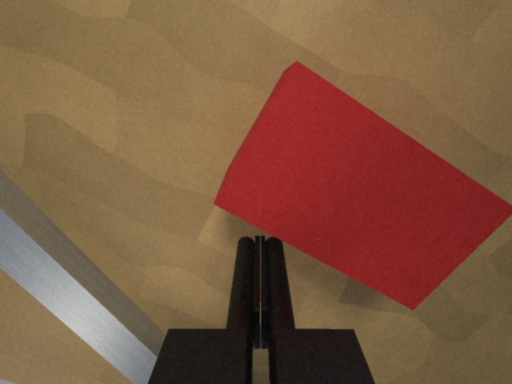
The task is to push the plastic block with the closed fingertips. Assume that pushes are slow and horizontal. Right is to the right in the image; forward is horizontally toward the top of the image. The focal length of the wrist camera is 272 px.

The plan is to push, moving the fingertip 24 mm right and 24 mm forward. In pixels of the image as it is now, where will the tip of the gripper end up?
(327, 193)

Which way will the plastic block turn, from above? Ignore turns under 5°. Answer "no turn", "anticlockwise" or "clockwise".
no turn
